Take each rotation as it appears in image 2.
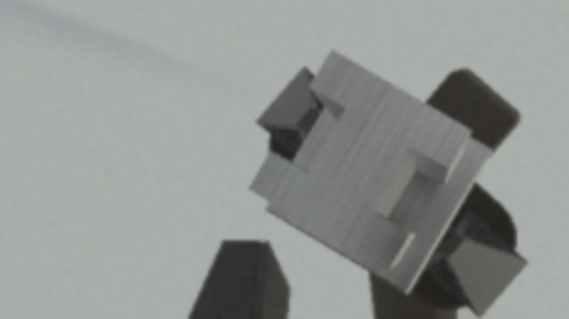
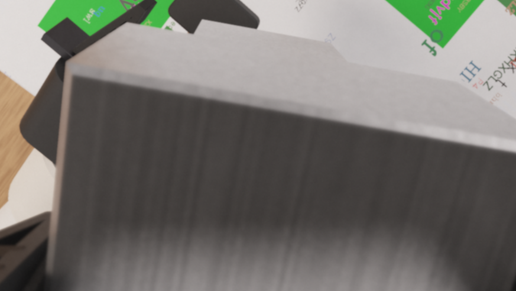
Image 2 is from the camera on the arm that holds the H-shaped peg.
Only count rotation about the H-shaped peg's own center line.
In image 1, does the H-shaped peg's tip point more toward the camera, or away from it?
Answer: toward
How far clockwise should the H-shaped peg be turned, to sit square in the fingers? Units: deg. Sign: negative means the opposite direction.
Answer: -10.6
